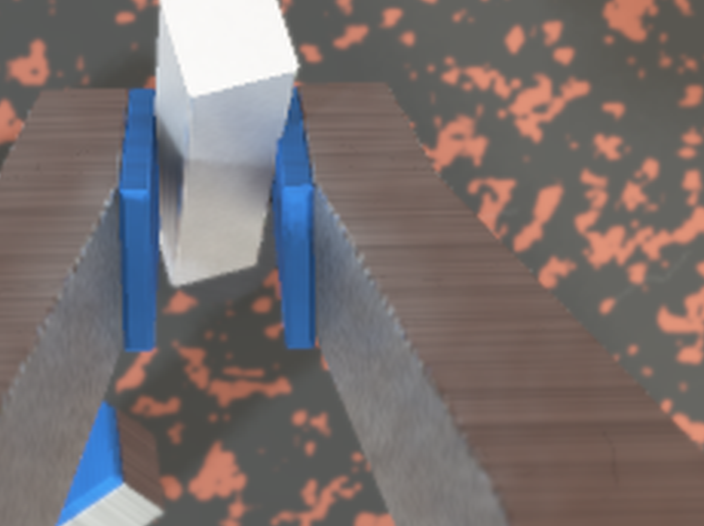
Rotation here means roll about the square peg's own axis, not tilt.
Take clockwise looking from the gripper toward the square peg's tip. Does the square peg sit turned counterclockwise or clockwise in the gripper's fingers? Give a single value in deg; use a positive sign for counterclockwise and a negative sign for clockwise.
+15
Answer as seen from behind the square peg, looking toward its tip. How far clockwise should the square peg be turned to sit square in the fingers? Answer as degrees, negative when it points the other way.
+15
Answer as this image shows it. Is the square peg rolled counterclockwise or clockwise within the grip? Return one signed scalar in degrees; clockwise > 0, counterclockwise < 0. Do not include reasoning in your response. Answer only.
-15
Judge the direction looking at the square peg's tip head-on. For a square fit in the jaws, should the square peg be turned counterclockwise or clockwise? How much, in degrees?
counterclockwise, 15°
